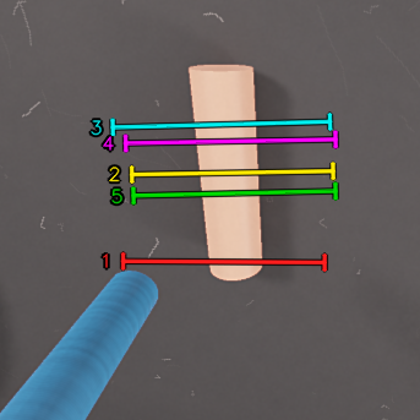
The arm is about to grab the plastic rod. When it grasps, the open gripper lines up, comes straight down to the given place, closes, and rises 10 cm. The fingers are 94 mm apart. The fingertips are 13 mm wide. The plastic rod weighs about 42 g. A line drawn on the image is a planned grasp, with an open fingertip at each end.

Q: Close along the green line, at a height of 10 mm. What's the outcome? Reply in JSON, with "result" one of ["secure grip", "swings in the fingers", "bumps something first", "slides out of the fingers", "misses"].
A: {"result": "secure grip"}
